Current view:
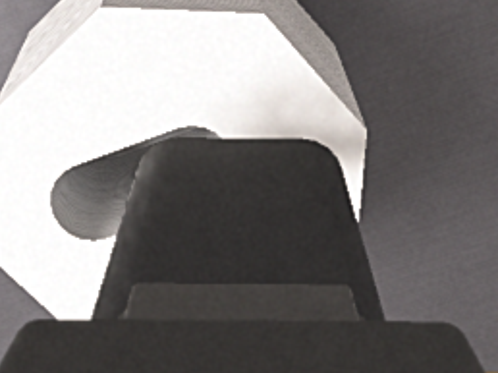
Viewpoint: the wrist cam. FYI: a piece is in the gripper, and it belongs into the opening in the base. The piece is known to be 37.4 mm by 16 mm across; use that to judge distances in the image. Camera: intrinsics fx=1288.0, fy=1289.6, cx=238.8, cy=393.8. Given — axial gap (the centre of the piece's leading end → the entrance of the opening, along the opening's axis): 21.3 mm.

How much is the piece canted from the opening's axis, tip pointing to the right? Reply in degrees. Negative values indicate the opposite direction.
+2
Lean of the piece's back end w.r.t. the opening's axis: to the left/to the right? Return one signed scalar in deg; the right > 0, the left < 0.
-2
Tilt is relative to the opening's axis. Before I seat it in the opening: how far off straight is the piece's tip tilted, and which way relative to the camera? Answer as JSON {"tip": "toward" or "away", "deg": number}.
{"tip": "away", "deg": 5}
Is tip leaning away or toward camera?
away
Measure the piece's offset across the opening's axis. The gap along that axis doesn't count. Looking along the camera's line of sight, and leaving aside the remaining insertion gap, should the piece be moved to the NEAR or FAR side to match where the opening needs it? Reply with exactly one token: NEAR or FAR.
FAR
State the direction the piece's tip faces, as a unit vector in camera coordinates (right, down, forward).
[0.00, -0.40, 0.92]
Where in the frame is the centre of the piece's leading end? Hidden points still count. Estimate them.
x=240, y=180
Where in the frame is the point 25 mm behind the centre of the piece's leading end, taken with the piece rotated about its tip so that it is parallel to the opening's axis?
x=244, y=232
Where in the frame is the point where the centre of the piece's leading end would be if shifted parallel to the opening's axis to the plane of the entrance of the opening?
x=236, y=143
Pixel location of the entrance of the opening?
x=141, y=184
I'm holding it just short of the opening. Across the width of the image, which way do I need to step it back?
To the left.
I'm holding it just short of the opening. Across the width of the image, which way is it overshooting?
To the right.
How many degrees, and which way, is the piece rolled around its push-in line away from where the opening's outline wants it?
20° clockwise.
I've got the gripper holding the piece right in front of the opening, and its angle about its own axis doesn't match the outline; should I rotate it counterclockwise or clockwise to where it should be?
Rotate it 20° counterclockwise.
